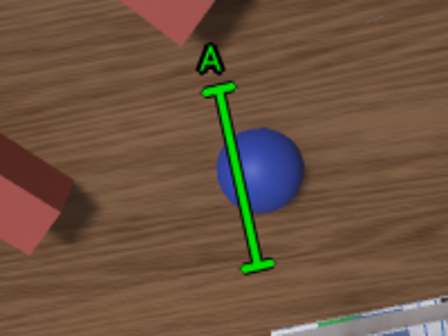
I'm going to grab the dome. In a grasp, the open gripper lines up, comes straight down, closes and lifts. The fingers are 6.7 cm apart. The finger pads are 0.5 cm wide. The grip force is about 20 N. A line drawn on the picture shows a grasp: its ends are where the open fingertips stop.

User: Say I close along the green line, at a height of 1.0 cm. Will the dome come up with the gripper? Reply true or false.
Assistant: false
